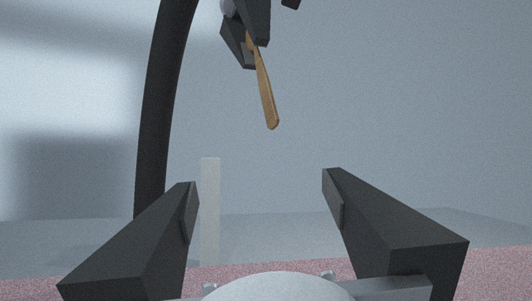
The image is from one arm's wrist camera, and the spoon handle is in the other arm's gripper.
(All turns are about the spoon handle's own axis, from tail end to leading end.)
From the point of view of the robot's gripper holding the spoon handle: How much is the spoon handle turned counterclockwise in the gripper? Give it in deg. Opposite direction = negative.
14

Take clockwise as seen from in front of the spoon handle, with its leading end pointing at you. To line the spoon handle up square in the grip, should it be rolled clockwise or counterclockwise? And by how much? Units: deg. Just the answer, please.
Counterclockwise, 14 degrees
